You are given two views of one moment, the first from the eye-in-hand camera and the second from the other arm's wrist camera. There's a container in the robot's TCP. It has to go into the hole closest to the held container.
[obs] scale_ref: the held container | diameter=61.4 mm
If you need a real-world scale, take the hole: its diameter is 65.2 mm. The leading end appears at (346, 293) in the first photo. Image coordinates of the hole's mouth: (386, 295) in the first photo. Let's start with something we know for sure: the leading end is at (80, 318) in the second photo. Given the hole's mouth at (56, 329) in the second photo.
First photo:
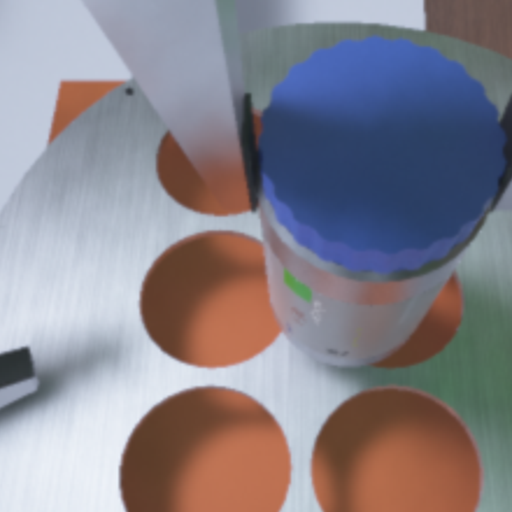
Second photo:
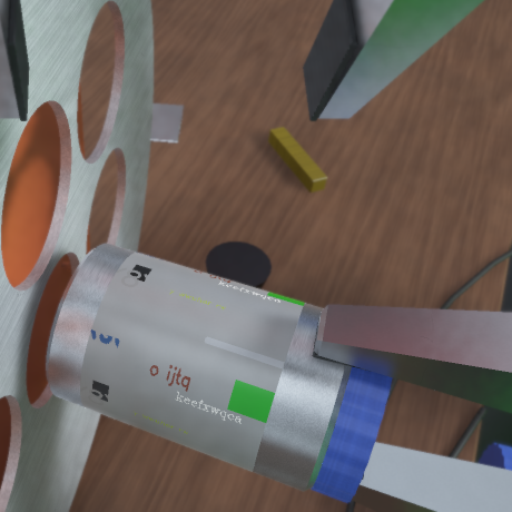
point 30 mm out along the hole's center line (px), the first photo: (396, 261)
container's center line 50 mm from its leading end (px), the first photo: (358, 241)
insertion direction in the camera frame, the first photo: [0.00, 0.40, 0.92]
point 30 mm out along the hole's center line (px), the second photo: (126, 346)
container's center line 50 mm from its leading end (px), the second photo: (204, 360)
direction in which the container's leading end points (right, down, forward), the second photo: [-0.91, -0.28, 0.31]
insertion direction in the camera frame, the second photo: [-0.95, -0.19, 0.24]
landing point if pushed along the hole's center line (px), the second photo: (48, 311)
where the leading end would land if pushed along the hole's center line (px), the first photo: (344, 307)
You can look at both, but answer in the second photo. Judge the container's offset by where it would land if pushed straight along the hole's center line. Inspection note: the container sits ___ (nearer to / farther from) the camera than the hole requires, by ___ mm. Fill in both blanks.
Nearer to, 17.6 mm
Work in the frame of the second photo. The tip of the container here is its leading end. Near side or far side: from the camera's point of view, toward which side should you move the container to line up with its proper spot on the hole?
Far side
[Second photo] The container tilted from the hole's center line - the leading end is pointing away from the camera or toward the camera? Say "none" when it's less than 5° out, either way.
none
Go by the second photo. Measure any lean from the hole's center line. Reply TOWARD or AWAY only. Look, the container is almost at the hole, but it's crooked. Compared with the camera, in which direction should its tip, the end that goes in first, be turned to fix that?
TOWARD
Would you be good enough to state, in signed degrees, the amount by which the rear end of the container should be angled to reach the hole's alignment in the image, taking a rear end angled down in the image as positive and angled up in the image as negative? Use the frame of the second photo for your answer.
-6°
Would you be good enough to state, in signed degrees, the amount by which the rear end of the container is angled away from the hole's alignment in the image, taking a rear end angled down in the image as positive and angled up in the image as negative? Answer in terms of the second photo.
+6°
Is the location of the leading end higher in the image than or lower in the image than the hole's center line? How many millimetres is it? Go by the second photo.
higher, 6.5 mm
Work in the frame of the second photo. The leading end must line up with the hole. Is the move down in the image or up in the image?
down
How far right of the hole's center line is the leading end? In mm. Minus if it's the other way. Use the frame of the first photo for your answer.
-16.4
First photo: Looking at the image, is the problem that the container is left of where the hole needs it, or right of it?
It's left of it.
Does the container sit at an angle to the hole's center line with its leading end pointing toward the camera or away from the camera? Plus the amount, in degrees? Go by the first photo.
away, 7°
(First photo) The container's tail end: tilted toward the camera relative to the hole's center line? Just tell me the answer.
yes
